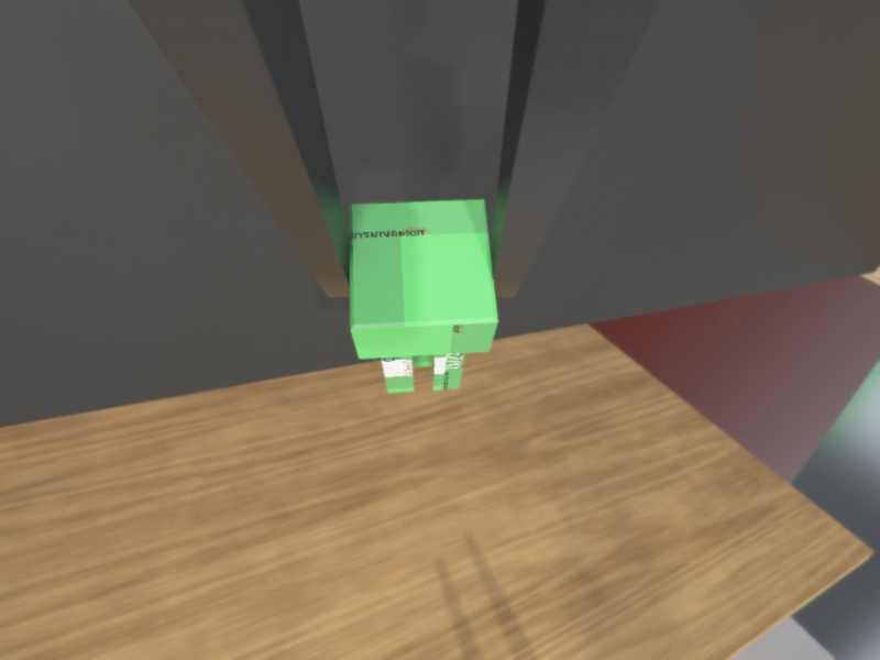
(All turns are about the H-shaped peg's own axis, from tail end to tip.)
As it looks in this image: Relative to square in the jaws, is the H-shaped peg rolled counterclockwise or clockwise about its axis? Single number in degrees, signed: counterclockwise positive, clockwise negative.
4

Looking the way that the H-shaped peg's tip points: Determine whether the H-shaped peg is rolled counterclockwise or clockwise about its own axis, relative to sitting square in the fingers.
Counterclockwise
